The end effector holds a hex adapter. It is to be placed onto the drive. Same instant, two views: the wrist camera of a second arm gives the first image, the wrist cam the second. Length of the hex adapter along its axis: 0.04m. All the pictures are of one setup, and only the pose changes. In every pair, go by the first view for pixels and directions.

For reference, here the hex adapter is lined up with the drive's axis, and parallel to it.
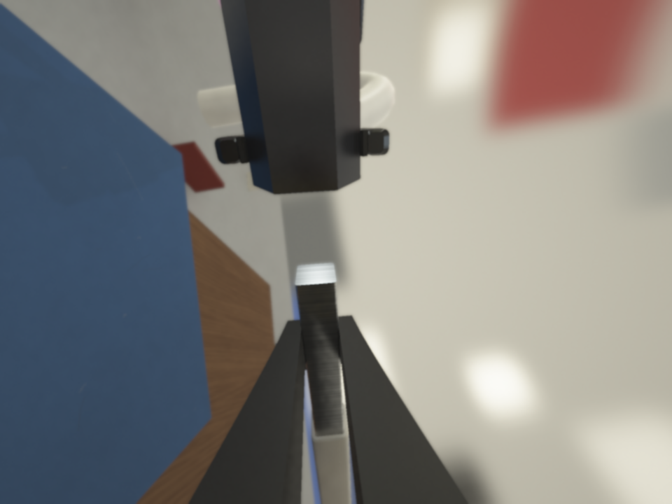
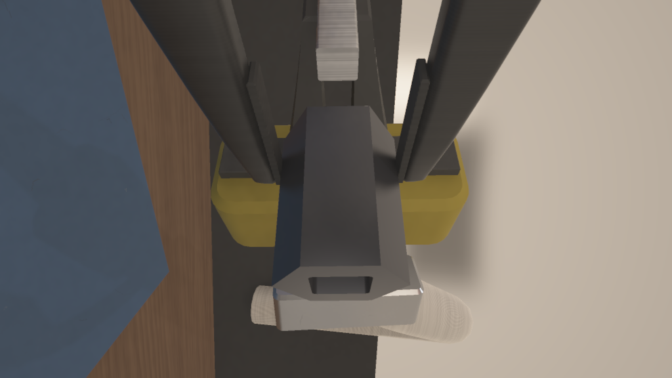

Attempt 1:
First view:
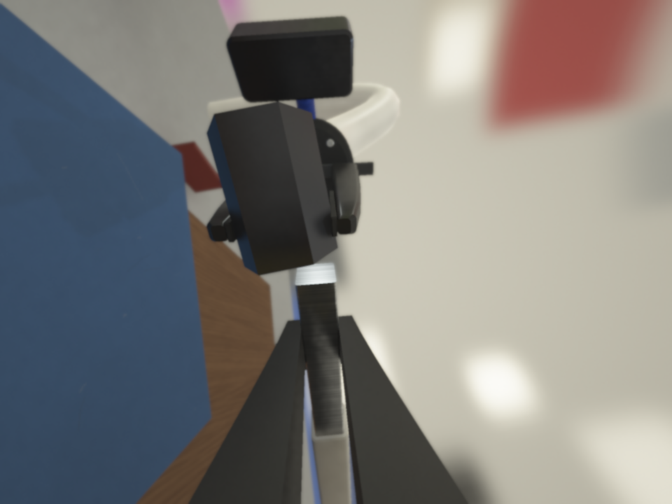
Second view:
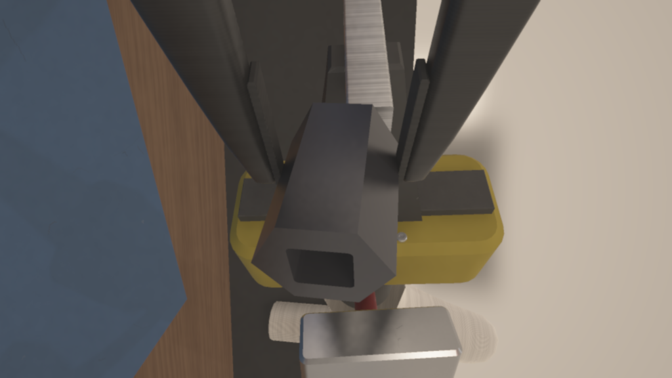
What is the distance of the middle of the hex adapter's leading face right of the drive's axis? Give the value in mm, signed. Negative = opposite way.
-7

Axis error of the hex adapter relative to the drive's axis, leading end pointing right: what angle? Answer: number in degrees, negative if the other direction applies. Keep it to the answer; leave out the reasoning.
6
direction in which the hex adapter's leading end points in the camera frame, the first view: [0.19, 0.96, 0.21]
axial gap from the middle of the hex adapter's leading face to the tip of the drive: 6 mm
